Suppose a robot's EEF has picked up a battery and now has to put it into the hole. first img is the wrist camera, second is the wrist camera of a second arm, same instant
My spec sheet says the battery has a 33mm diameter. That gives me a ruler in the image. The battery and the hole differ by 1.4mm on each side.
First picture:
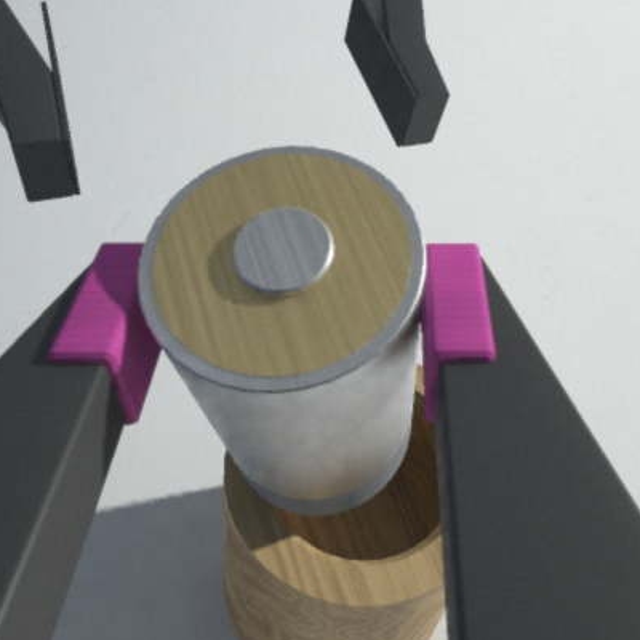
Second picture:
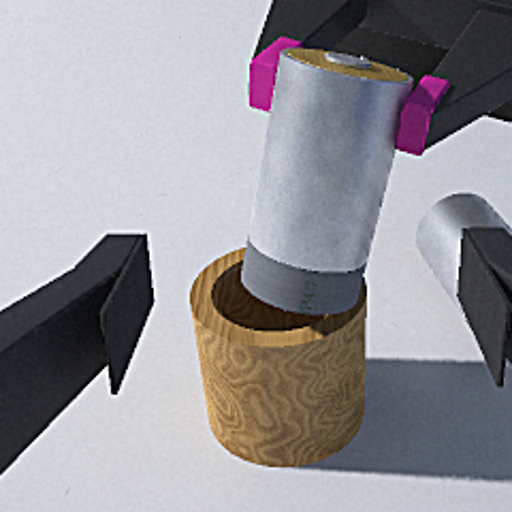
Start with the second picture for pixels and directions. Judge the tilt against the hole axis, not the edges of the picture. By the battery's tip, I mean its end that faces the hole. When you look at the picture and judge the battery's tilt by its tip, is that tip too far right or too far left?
The tip is too far left.
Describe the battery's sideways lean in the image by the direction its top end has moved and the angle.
Right, 14°
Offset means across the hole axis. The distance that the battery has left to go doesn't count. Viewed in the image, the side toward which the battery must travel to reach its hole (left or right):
Left
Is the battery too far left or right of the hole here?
right
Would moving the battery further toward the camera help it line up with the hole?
No
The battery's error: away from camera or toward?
Toward the camera.
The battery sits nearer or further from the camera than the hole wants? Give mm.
Nearer, 7.1 mm.
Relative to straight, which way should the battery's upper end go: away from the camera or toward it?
Its upper end should go toward the camera.
